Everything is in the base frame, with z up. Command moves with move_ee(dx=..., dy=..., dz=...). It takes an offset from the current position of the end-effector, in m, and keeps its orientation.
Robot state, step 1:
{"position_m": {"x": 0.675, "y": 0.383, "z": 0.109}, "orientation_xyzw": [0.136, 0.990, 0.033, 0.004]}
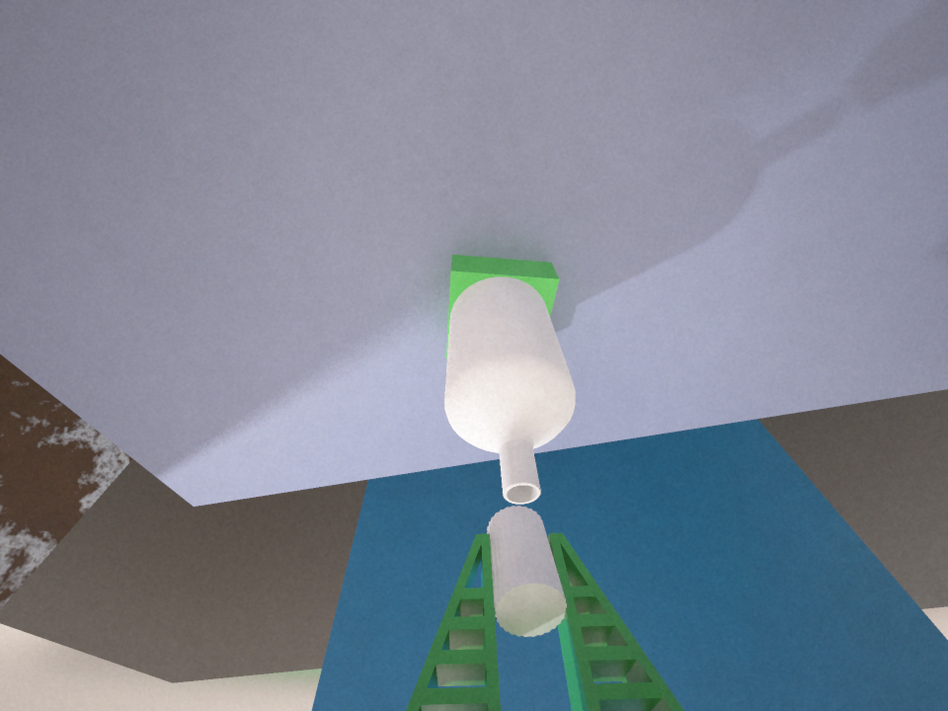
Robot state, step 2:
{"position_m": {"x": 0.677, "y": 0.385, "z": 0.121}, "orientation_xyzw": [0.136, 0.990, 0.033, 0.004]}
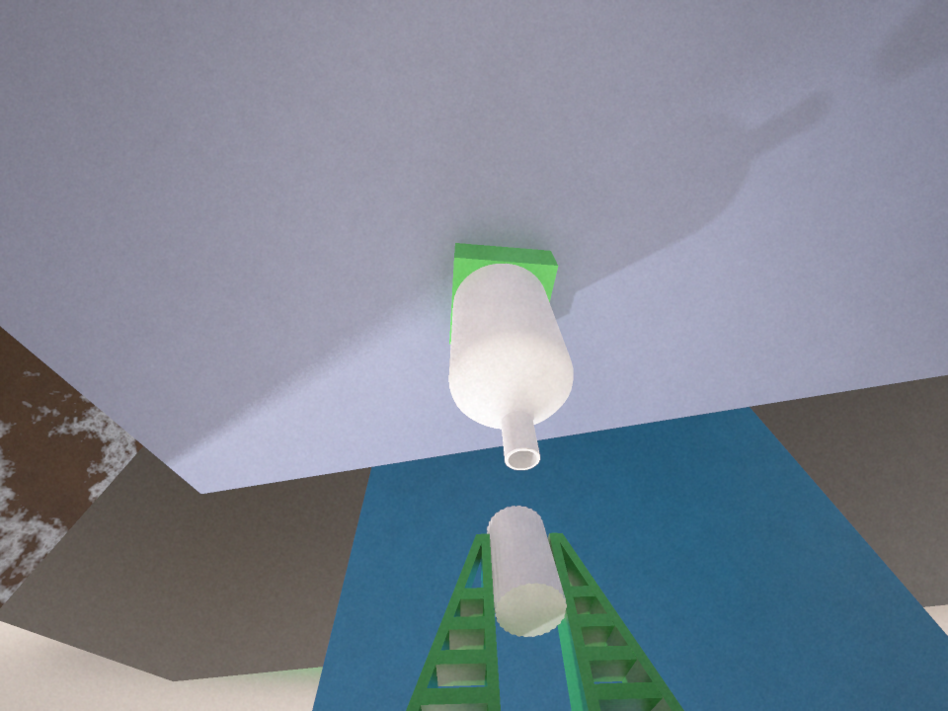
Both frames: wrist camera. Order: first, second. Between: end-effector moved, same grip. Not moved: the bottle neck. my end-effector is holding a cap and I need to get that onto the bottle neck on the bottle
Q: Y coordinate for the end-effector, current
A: 0.385 m
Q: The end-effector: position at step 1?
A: {"x": 0.675, "y": 0.383, "z": 0.109}
